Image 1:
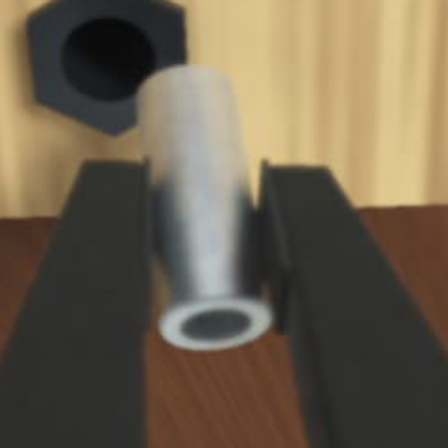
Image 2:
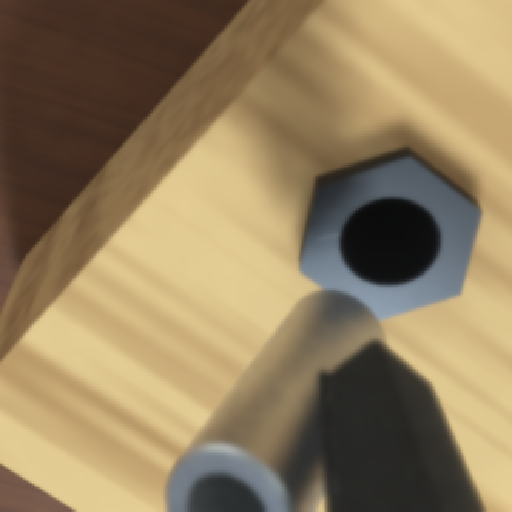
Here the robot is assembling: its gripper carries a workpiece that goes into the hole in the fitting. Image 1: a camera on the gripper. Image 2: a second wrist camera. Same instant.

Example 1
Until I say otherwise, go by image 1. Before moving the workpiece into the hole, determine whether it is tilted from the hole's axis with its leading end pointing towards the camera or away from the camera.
Towards

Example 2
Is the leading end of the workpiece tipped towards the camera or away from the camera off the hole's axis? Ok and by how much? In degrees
Towards, 23.1°

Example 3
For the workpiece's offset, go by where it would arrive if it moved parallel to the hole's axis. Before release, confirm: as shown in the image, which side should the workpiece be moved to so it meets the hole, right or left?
Left
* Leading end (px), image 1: (185, 96)
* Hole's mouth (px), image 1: (108, 60)
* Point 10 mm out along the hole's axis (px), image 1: (102, 105)
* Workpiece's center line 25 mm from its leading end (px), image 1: (215, 321)
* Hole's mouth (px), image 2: (390, 242)
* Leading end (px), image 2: (335, 342)
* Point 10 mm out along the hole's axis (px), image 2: (404, 308)
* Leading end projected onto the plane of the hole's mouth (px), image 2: (330, 292)
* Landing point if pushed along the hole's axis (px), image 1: (185, 64)

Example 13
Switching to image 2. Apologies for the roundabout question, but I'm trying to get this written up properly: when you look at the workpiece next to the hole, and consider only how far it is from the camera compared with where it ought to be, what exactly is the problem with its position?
It's too far from the camera

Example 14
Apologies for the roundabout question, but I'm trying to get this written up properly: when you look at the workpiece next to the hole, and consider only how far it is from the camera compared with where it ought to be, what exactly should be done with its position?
Move it closer to the camera
